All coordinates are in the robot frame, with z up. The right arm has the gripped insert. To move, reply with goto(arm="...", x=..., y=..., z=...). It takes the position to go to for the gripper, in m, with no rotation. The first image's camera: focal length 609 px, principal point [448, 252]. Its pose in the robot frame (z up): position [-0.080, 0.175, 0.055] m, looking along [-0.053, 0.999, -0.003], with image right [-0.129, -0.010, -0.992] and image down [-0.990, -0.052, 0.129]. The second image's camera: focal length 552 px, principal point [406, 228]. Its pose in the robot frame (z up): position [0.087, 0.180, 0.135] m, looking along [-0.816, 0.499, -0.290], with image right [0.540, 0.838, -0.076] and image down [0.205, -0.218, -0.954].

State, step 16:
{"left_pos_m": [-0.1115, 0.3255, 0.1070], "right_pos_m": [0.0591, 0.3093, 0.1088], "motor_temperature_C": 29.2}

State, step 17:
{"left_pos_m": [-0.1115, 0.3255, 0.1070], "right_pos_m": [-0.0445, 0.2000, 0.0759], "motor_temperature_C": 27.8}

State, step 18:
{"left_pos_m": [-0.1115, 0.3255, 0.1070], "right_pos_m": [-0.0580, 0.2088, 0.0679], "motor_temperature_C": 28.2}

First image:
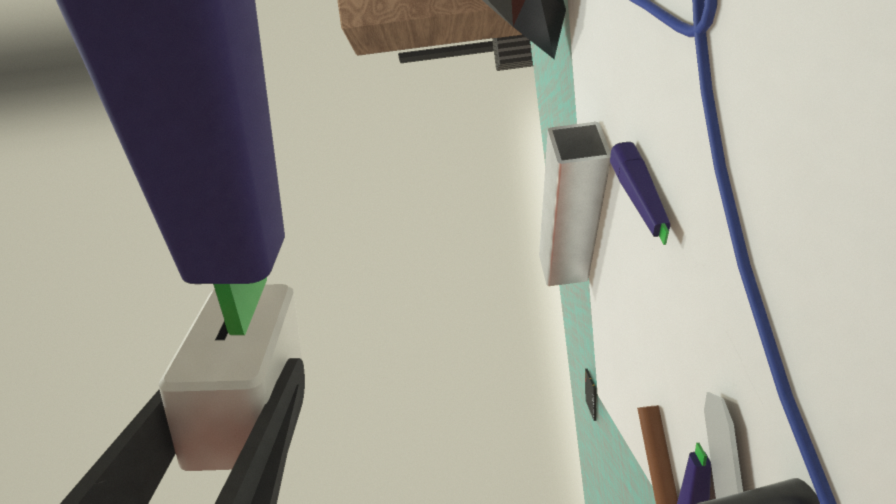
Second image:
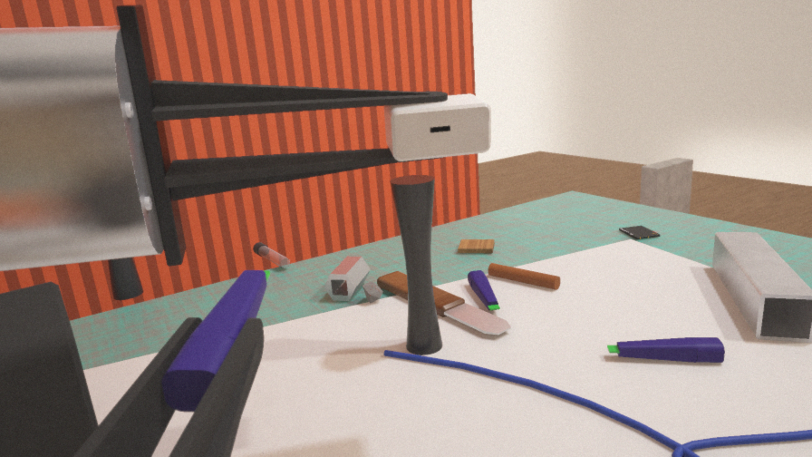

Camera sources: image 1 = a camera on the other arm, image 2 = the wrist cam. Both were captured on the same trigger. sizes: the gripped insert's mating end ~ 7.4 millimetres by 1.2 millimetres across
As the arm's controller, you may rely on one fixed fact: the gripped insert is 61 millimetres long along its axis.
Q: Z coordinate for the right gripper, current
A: 0.0679 m
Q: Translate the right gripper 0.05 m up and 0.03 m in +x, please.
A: goto(arm="right", x=-0.0280, y=0.2088, z=0.1179)
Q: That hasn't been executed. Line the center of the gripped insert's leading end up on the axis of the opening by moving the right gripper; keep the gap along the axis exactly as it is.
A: goto(arm="right", x=-0.0252, y=0.2750, z=0.0966)
